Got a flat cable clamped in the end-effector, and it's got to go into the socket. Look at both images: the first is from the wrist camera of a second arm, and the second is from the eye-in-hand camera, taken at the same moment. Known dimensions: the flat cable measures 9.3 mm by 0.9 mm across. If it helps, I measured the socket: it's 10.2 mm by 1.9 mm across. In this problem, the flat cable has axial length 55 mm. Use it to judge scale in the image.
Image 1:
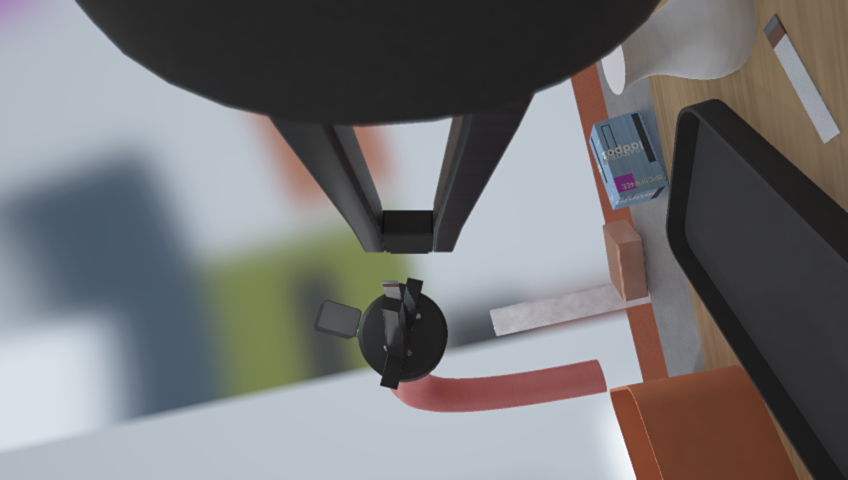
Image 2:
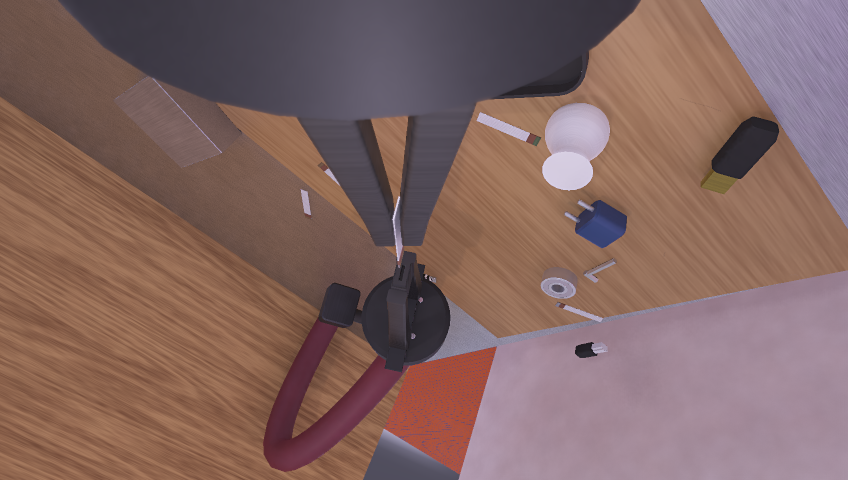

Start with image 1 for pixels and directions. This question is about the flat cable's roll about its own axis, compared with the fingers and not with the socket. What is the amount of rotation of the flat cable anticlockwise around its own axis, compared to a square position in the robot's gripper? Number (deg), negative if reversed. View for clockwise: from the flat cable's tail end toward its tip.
-13.0
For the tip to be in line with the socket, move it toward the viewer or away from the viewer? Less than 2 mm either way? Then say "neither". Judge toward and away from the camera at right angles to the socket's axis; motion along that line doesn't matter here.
Toward
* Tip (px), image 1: (389, 281)
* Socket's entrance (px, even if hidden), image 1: (409, 245)
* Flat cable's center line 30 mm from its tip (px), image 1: (393, 295)
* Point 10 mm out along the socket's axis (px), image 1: (410, 253)
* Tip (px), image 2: (401, 258)
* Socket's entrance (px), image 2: (401, 272)
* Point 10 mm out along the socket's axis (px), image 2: (401, 267)
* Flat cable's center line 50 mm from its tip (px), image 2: (396, 214)
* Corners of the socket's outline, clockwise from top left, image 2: (402, 264), (405, 265), (401, 280), (398, 279)
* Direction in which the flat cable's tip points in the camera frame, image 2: [-0.02, 0.37, 0.93]
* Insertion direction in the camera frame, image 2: [-0.02, 0.37, 0.93]
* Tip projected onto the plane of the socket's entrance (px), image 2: (404, 294)
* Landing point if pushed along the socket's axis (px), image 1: (378, 234)
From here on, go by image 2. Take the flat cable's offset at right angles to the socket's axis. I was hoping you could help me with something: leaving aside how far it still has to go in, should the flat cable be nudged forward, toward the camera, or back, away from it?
back
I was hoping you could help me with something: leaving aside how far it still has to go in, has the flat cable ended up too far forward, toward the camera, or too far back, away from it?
forward
